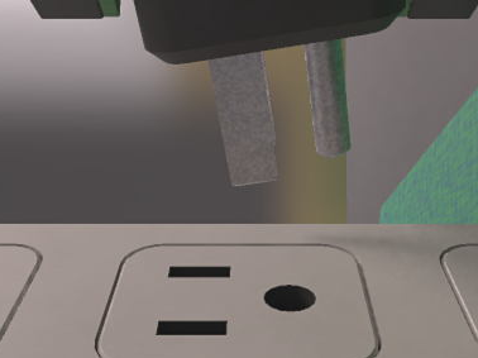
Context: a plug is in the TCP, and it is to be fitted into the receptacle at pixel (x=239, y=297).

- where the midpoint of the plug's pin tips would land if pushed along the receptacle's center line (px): [290, 213]
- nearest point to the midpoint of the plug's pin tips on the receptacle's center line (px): [238, 233]
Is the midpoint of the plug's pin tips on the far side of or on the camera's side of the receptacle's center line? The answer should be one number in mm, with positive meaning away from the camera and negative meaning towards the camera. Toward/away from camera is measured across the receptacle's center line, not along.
24
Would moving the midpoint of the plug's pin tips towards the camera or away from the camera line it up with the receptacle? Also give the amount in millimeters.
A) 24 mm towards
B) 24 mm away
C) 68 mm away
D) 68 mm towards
A
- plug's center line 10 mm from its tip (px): [282, 87]
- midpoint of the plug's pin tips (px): [291, 158]
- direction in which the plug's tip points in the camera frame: [0.15, 0.82, 0.55]
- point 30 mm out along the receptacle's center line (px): [236, 30]
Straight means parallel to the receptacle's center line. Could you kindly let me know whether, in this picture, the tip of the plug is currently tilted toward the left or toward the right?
The tip is tilted toward the right.
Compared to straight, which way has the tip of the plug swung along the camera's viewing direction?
Away from the camera
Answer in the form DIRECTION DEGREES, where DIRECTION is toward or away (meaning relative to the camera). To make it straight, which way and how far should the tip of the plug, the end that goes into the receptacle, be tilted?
toward 2
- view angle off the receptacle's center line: 59°
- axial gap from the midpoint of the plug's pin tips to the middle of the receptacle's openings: 8 mm
